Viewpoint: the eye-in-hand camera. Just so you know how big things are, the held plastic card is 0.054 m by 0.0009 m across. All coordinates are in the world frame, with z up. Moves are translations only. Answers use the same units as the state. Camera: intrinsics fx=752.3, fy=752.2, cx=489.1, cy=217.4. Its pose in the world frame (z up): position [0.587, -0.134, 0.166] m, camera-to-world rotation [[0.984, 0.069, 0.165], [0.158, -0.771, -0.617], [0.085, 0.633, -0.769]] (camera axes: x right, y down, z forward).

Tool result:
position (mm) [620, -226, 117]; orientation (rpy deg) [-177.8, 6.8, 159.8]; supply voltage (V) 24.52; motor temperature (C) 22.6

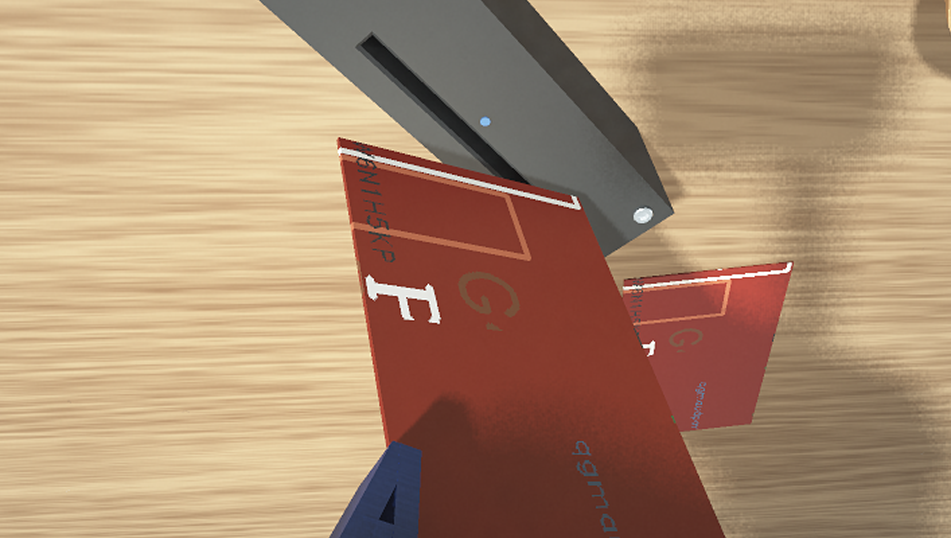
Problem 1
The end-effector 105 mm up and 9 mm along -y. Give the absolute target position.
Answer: [620, -235, 222]
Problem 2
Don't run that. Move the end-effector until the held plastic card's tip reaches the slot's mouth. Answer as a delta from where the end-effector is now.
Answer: [0, 0, -12]
